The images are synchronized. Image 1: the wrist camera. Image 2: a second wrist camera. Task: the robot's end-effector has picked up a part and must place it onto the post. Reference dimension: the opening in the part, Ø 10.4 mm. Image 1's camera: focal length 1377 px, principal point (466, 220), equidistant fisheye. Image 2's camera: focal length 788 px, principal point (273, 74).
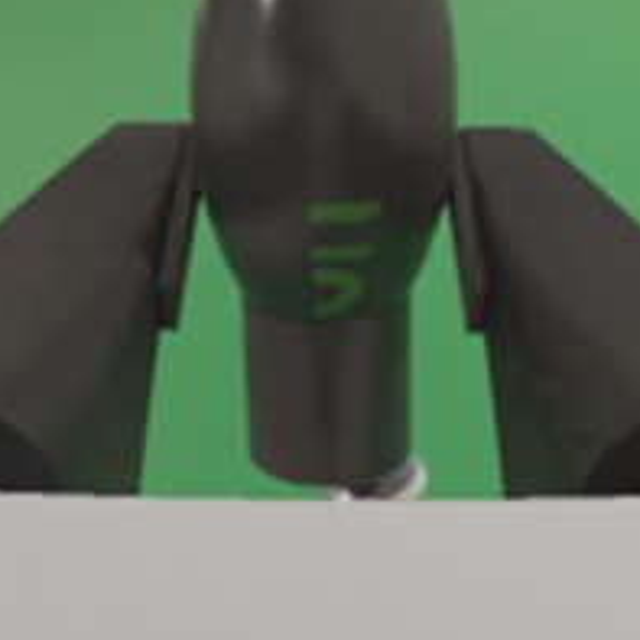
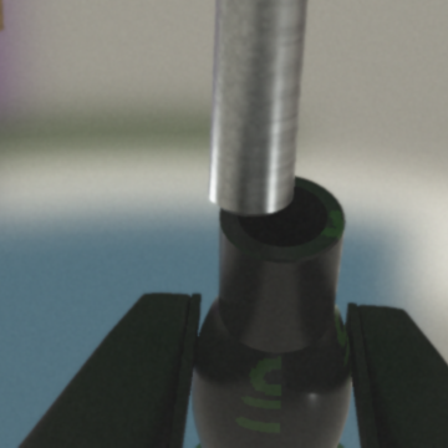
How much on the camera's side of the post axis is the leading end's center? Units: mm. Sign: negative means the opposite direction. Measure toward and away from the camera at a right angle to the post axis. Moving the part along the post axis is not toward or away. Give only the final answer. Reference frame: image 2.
-0.3

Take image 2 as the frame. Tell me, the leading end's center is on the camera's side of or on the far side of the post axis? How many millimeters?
0.3 mm to the far side

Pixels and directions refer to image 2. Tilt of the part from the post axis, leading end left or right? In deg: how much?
1° left

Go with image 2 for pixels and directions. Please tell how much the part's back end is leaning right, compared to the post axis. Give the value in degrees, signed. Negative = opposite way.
+1

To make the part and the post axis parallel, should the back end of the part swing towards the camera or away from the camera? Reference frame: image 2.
towards

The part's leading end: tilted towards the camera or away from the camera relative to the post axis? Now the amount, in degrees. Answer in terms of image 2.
14° towards
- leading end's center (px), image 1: (330, 451)
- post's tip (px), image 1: (372, 468)
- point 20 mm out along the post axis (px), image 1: (375, 285)
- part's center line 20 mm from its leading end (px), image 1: (325, 238)
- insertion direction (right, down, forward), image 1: [-0.05, 0.85, 0.52]
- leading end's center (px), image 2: (282, 213)
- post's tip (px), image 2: (250, 198)
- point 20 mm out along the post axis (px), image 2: (242, 344)
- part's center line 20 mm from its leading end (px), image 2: (274, 328)
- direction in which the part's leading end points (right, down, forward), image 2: [0.04, -0.84, -0.55]
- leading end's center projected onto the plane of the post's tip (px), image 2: (283, 199)
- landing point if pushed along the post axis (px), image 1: (330, 466)

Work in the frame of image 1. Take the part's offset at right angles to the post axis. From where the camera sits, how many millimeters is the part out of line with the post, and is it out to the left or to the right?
3.8 mm, to the left
